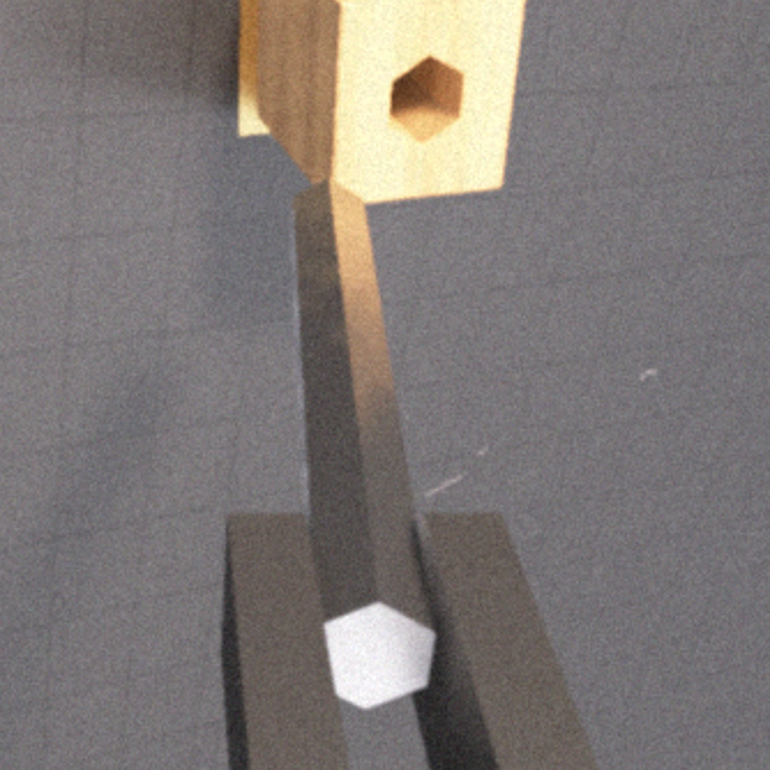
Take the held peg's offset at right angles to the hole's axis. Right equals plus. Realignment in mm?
16.2 mm
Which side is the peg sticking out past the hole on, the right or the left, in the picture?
left
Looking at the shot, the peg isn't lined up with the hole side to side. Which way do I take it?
Right
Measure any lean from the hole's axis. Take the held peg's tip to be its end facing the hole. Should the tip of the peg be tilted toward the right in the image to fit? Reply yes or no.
no
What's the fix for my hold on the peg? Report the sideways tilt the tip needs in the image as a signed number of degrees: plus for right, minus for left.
-15°
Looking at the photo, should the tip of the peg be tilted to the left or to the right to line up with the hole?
To the left.
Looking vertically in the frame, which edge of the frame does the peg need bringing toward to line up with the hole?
The top edge
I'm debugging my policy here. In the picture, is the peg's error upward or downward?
Downward
